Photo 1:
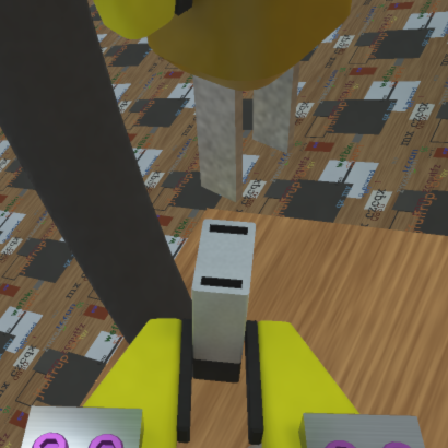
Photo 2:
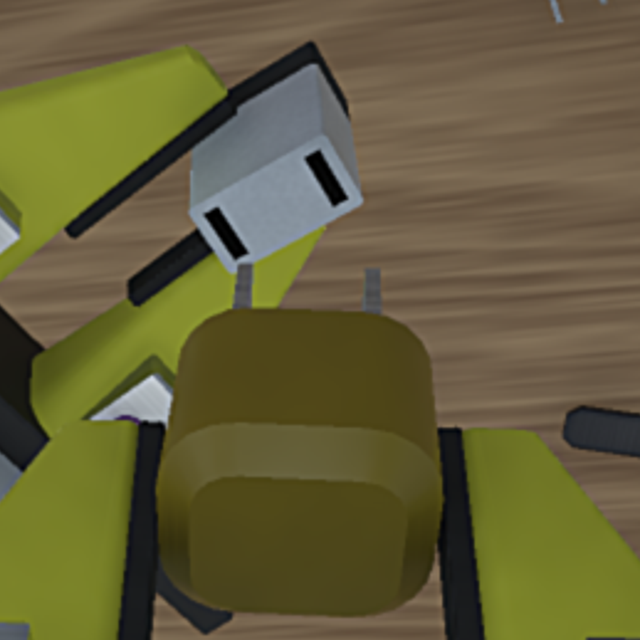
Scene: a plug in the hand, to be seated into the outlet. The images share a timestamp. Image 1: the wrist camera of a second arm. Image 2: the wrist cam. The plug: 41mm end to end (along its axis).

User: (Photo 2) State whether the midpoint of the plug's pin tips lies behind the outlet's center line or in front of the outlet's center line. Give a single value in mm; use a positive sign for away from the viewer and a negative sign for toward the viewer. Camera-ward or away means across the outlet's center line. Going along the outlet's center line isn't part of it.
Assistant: 1.4
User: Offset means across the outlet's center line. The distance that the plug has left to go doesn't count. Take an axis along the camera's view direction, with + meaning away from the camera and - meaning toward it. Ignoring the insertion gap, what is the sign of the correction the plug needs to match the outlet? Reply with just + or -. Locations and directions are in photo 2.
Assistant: -
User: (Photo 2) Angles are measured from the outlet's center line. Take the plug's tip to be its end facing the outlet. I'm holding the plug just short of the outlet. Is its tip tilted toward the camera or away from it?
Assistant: Away from the camera.
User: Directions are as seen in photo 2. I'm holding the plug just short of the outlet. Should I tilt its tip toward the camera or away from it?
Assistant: Toward the camera.
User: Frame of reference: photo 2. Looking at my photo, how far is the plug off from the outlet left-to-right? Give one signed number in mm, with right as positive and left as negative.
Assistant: +2.7 mm
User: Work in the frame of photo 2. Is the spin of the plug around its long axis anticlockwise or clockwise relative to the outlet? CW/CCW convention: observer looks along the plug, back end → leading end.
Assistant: clockwise
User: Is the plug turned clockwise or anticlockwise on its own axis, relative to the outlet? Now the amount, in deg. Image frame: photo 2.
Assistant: clockwise, 31.6°
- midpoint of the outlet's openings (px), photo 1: [225, 255]
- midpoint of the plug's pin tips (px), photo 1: [247, 168]
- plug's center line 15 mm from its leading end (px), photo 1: [248, 68]
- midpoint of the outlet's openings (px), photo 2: [275, 206]
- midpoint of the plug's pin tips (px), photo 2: [307, 291]
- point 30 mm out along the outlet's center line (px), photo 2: [284, 361]
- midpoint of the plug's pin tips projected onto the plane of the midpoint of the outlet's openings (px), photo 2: [301, 216]
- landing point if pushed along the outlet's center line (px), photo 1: [240, 248]
